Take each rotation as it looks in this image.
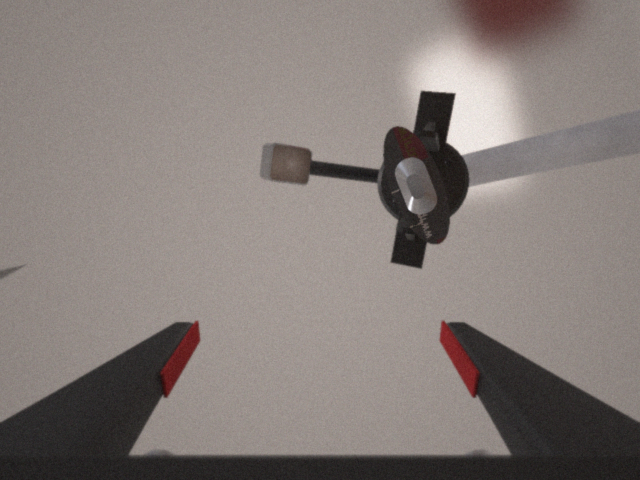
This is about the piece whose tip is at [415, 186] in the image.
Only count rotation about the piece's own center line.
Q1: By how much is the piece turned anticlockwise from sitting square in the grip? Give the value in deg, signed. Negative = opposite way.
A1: 31
